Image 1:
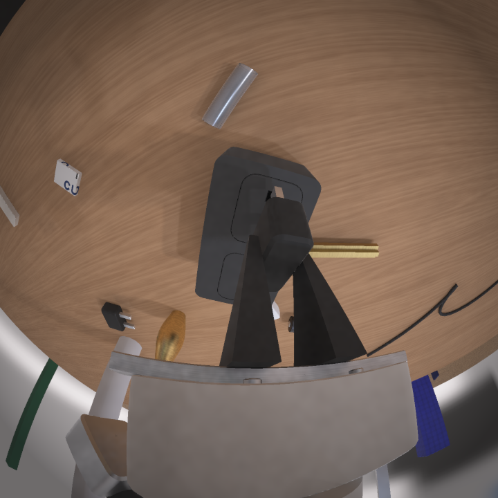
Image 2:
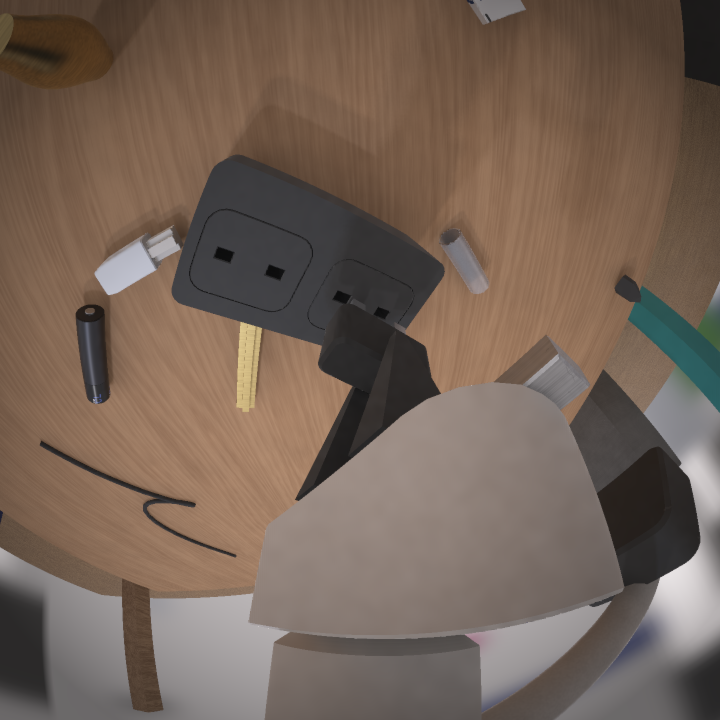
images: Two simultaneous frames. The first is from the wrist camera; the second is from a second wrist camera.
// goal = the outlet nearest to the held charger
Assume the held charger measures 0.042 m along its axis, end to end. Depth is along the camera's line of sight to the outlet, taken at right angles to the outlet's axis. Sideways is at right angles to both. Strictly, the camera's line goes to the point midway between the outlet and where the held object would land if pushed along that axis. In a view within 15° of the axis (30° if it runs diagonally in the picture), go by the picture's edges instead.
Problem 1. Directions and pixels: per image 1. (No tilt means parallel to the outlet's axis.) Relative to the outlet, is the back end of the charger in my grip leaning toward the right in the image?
Yes
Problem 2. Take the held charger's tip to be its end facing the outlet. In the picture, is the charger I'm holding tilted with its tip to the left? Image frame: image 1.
Yes
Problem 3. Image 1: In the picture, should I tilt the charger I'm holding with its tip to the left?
No
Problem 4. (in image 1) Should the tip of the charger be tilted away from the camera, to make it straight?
Yes
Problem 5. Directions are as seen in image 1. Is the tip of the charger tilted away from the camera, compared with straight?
No
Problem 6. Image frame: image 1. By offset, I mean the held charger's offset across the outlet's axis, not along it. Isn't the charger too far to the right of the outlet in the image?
Yes
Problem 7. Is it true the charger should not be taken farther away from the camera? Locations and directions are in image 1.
No
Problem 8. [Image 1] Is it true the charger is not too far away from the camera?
Yes
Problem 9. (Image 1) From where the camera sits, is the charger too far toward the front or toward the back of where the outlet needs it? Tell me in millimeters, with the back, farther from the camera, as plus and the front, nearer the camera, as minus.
-7 mm
